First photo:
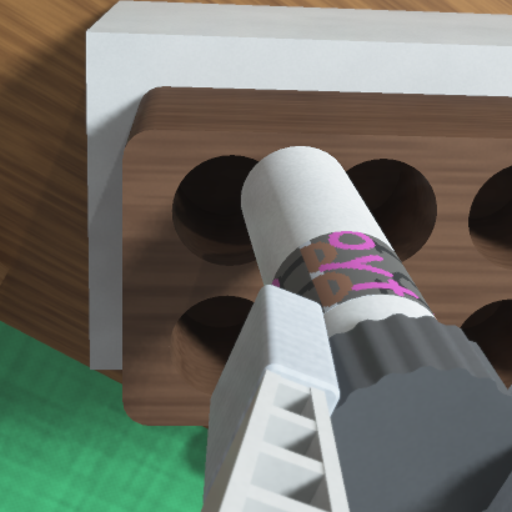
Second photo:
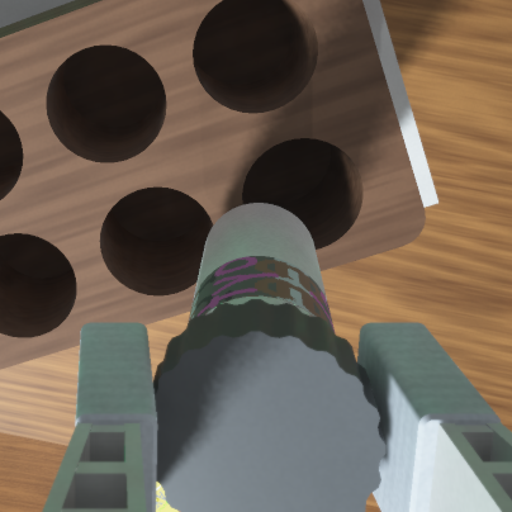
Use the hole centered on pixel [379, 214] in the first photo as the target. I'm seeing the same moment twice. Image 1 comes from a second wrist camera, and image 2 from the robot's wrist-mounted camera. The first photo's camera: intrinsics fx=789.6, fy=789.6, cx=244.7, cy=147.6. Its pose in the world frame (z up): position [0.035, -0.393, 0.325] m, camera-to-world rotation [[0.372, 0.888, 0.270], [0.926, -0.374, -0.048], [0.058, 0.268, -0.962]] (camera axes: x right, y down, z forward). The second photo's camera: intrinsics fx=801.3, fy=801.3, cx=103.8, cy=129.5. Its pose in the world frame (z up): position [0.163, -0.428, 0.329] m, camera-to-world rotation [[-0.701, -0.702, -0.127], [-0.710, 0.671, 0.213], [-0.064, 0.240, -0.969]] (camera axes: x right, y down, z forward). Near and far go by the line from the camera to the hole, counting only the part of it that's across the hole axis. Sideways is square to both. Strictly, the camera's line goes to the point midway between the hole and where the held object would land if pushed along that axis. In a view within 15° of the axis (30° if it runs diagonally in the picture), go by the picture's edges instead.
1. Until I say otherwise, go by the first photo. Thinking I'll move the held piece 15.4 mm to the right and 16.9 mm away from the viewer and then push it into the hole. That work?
No. Tilt the held piece's back end 8° toward the viewer, pivoting on its tip. Then make that move, and slide it straight in.
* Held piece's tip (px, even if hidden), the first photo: [294, 195]
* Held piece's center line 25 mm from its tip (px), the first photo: [319, 251]
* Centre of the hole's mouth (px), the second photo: [157, 242]
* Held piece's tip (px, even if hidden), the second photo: [259, 254]
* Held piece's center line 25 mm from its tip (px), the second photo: [259, 294]
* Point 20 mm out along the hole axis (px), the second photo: [157, 277]
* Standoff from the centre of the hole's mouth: 8.1 mm
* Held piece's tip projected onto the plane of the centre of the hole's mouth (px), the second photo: [255, 241]
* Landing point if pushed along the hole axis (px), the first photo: [290, 183]
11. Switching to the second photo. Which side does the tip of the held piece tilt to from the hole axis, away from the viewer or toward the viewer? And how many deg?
6° away
